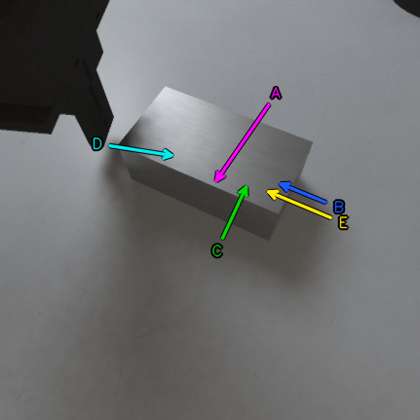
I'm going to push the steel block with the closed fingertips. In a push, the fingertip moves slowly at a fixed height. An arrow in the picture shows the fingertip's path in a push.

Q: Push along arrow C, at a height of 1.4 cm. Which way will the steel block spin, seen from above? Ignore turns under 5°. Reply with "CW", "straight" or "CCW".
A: CCW
